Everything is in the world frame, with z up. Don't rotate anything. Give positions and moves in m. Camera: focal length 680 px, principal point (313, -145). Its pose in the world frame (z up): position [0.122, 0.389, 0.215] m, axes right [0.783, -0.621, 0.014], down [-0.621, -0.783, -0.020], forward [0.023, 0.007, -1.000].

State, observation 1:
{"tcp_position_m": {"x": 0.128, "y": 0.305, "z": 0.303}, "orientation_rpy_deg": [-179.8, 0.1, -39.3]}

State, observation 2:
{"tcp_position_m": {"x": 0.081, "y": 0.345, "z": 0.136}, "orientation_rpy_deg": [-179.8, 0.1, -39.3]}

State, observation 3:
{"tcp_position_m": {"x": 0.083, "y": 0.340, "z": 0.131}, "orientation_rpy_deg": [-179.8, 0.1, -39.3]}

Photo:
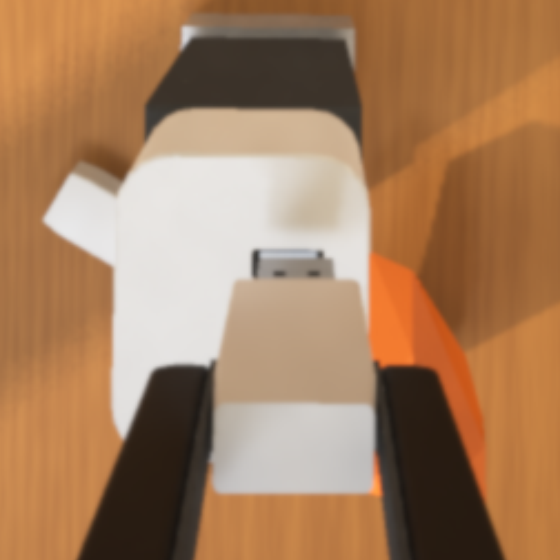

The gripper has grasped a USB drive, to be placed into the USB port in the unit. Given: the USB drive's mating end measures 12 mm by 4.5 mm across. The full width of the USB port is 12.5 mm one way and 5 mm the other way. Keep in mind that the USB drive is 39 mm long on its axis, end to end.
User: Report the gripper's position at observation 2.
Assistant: {"x": 0.081, "y": 0.345, "z": 0.136}

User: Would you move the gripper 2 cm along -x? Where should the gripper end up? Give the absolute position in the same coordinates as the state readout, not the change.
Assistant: {"x": 0.063, "y": 0.340, "z": 0.131}

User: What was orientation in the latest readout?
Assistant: [-179.8, 0.1, -39.3]
